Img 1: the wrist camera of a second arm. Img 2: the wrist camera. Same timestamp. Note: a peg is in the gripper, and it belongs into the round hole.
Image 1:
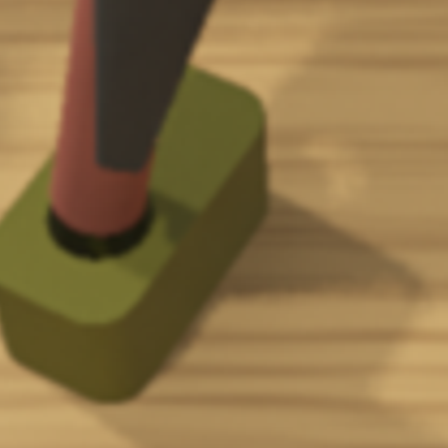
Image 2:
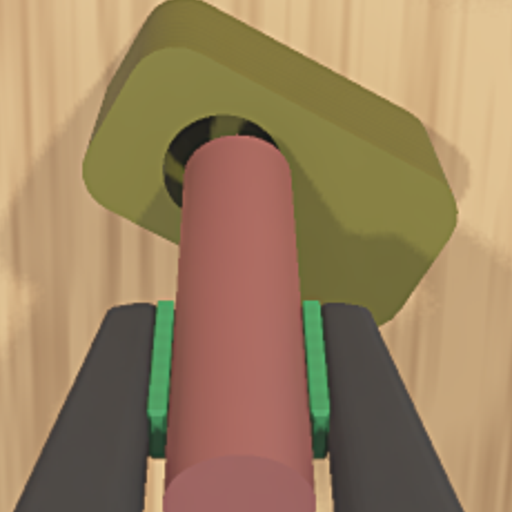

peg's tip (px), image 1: [97, 195]
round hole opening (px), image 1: [100, 217]
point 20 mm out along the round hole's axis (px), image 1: [88, 148]
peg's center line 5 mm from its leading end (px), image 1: [100, 178]
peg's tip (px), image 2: [237, 179]
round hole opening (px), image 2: [223, 171]
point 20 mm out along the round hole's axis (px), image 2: [221, 231]
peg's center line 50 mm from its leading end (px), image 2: [239, 442]
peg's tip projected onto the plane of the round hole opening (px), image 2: [237, 169]
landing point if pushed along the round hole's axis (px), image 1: [99, 206]
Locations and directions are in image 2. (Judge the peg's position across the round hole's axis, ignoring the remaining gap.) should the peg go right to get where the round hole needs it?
no
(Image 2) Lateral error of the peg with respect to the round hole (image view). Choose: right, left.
Right
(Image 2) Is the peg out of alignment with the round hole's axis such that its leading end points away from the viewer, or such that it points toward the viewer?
toward
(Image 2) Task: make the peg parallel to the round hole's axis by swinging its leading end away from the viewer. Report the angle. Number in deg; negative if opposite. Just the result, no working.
12
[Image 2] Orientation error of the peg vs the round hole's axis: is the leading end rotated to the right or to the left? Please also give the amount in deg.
0°
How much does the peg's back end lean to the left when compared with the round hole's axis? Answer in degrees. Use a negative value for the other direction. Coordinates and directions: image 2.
0
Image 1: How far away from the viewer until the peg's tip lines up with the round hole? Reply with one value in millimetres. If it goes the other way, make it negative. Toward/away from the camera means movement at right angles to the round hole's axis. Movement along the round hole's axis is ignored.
-2.4
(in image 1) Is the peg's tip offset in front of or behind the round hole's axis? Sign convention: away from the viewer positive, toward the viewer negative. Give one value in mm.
2.4
